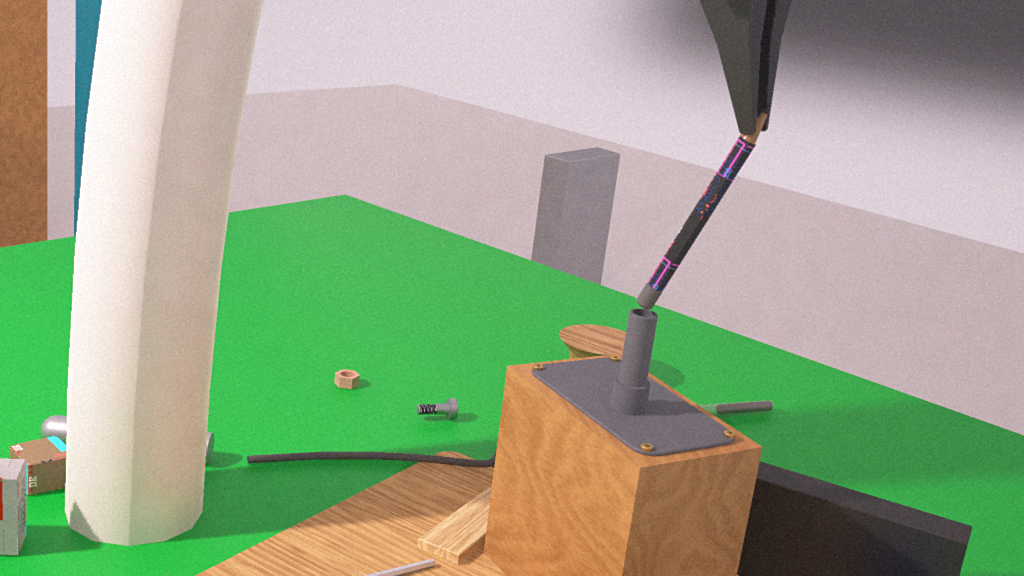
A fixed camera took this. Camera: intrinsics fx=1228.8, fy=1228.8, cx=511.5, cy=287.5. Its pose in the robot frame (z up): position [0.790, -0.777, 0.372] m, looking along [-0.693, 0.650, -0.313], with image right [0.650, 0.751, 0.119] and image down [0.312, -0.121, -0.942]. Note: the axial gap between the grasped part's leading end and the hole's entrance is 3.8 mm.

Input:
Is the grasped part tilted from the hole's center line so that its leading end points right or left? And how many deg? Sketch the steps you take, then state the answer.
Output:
Leading end at (643, 305)
50 mm back along its center line: (694, 223)
If it were straight, that would be at (658, 210)
The difference has a component of 37.8 px right
At about 2.05 px/mm, that's 37.8 / 2.05 = 18.4 mm
Its upper end leans asin(18.4 / 50) = 22° that way, so its leading end points left
Final answer: Left, 22°
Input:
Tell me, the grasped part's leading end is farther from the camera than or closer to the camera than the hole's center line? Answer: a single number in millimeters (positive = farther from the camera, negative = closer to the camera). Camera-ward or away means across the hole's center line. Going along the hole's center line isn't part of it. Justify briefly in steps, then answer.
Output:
Leading end at (643, 305), hole at (643, 313)
Gap along the axis ≈ 3.8 mm
Pushed straight in, it lands at (642, 312)
Its miss has a component of 0.4 px farther from the camera
Scale that way ≈ 0.63 px/mm
Offset = 0.4 / 0.63 = 0.6 mm
Final answer: 0.6
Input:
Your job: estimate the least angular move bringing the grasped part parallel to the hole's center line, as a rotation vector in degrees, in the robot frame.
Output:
[13, -18, 0]
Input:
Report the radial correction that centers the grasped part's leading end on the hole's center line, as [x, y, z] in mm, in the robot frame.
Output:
[1.0, 0.0, 0.0]
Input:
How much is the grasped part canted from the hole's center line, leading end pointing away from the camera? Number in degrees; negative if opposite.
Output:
2
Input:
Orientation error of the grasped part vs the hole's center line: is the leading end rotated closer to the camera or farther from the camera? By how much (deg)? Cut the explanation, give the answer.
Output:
Farther, 2°
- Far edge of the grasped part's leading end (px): (643, 302)
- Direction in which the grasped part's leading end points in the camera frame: [-0.47, 0.81, 0.36]
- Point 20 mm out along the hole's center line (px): (649, 275)
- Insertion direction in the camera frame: [-0.12, 0.94, 0.31]
